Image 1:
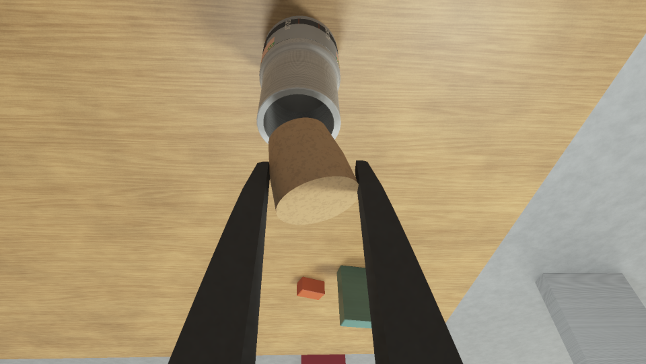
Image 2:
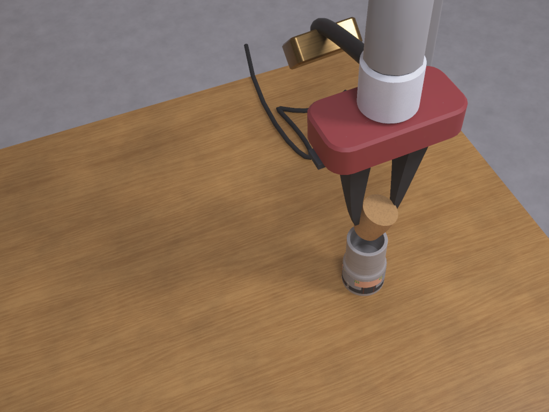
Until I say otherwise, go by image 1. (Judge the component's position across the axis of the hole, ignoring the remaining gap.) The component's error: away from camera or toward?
Toward the camera.

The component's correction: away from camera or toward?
Away from the camera.

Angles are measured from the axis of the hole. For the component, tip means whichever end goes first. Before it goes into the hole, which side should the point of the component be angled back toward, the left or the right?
It should be angled back toward the right.

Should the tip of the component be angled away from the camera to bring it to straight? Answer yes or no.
yes
